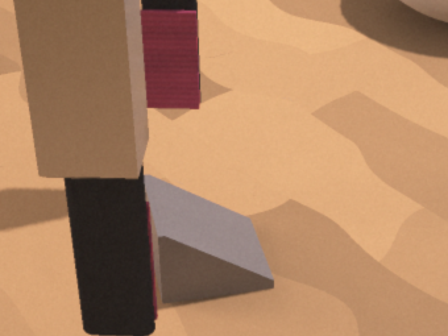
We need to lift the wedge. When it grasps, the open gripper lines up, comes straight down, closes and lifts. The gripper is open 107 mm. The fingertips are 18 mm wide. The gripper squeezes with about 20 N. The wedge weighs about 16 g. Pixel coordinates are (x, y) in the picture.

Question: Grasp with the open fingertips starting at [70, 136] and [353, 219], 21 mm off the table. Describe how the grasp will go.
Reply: The fingers miss it, and close on air.
